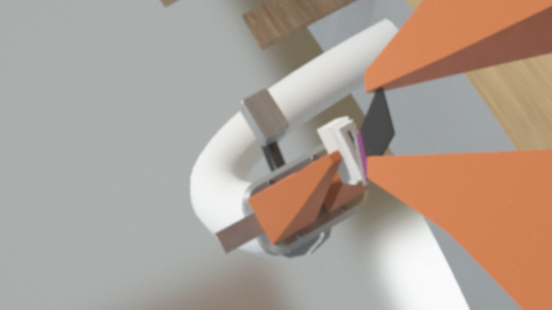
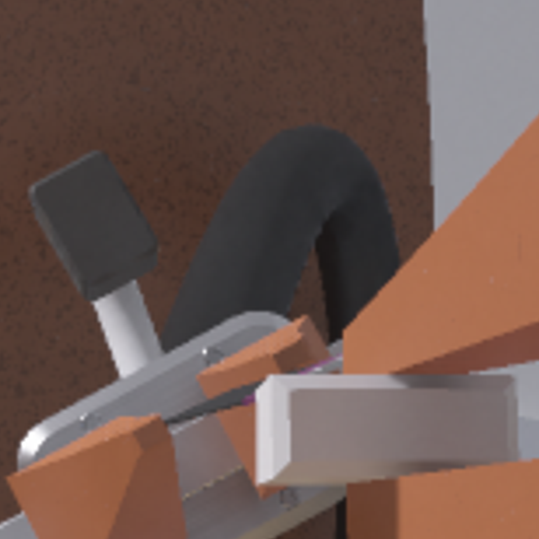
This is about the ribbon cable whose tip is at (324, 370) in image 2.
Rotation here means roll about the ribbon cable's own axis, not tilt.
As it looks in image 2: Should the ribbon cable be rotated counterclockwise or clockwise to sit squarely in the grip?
counterclockwise

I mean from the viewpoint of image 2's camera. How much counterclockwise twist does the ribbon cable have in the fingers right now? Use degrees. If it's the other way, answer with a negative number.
-6
